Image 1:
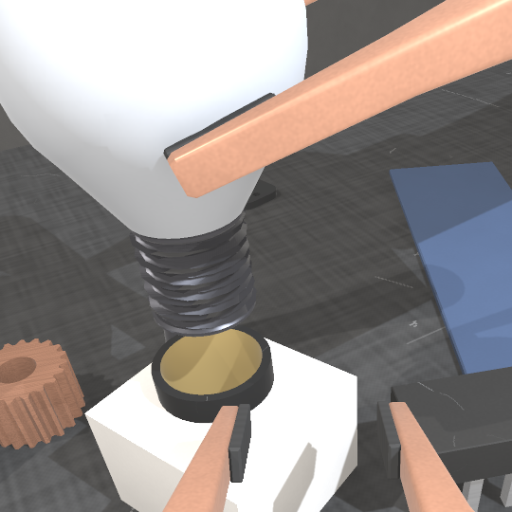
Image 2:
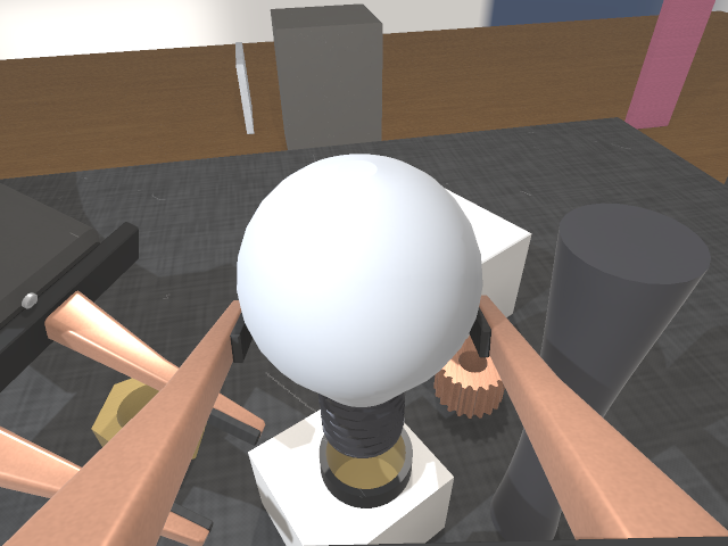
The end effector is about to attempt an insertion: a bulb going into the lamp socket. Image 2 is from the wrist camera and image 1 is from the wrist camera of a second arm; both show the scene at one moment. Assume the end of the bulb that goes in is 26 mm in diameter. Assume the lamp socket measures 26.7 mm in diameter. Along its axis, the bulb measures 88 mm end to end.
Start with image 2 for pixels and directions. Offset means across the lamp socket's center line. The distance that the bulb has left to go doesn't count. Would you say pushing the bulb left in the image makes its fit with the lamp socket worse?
Yes
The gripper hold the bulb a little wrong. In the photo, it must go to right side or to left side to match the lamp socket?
Right side
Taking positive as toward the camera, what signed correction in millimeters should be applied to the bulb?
-1.1 mm
